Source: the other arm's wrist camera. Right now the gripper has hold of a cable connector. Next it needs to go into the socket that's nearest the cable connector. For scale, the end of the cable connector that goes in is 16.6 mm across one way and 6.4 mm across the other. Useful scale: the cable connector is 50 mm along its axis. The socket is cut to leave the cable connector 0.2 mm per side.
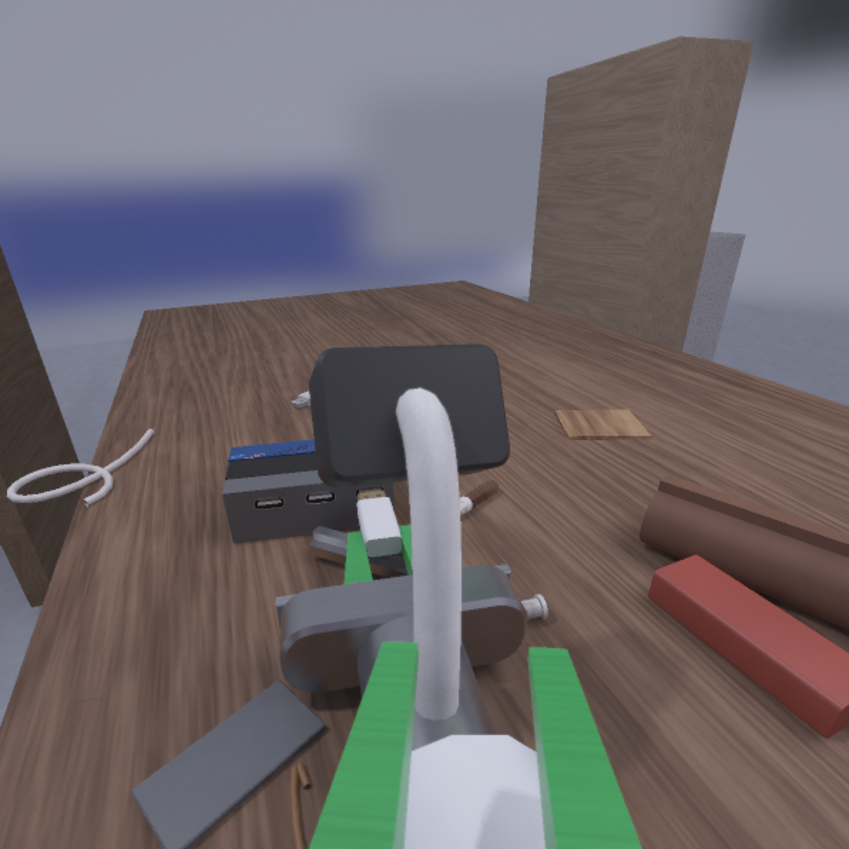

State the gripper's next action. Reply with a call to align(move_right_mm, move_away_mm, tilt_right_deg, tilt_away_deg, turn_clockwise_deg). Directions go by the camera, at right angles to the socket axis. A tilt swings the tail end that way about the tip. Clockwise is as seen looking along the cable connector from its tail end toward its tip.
align(0.0, 0.1, -1, 0, 0)

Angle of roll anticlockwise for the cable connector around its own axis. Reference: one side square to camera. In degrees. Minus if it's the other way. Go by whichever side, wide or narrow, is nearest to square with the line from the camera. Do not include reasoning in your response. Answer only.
-9

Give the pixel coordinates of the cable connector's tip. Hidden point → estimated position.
(371, 496)

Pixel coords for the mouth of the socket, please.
(370, 492)

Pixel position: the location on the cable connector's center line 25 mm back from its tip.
(377, 519)

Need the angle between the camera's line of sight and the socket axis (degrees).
32°

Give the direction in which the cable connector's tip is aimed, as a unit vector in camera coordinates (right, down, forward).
[-0.18, -0.46, 0.87]

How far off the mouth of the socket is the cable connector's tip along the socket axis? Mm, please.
5 mm

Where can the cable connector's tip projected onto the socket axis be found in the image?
(371, 496)

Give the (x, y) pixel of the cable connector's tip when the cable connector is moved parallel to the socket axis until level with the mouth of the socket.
(370, 491)
